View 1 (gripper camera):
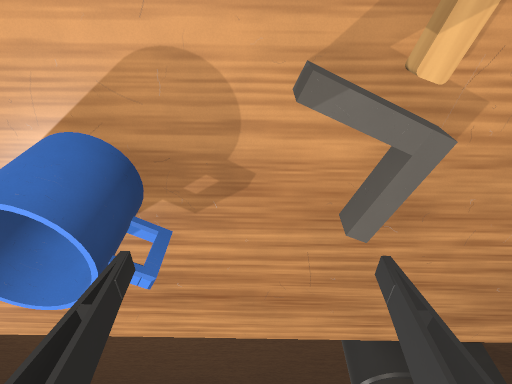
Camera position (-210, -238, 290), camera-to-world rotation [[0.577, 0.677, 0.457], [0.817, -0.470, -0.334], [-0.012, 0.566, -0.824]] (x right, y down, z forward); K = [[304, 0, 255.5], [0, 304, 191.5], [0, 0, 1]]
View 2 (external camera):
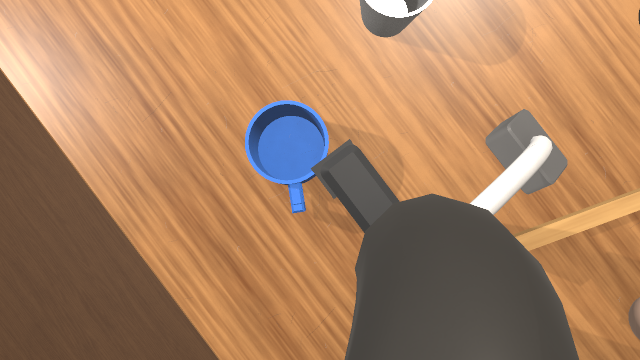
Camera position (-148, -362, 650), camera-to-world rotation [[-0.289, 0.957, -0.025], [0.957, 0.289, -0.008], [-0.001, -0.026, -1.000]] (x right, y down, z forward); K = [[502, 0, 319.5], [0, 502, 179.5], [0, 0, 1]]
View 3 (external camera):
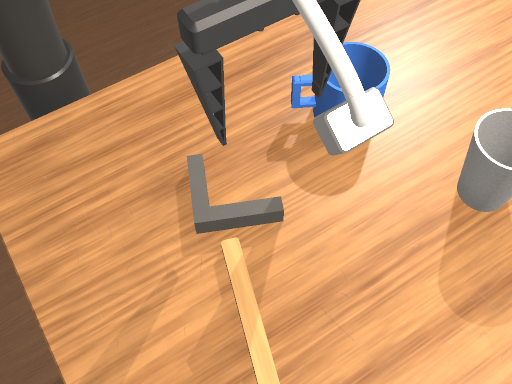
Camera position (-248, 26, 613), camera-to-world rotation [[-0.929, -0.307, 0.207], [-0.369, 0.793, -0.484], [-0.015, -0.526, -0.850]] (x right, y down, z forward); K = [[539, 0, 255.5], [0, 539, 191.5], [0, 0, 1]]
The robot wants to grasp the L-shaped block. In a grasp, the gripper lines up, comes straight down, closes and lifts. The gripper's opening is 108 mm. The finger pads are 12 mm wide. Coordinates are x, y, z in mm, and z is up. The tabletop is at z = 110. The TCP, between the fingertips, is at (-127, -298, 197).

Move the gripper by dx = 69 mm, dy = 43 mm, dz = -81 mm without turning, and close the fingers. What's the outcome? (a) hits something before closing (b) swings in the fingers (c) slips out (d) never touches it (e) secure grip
e

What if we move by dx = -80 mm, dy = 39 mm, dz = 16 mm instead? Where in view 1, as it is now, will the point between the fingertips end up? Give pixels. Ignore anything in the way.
(193, 52)

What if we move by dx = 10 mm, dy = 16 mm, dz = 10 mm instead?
(299, 280)

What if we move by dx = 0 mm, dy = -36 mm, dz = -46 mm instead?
(207, 228)

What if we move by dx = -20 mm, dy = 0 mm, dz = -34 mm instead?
(233, 189)
